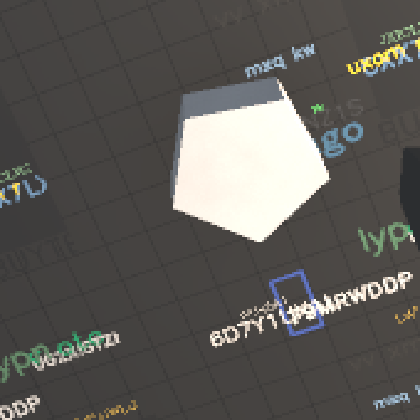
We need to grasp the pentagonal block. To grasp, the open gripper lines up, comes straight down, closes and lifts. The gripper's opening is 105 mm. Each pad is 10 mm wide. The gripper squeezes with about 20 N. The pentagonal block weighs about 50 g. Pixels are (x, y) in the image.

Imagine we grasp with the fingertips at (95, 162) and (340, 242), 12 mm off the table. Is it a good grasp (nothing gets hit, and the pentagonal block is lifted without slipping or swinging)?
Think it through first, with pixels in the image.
Way in: clear.
The fingers overlap it by 11 mm from their tips.
Width at the pads: 44 mm
Once gripped, the pads press on it about 20° from head-on.
Weight: about 50 g
Center of mass: (243, 156), 23 mm horizontally from the middle of where it's gripped
The pads can hold that.
Answer: Yes
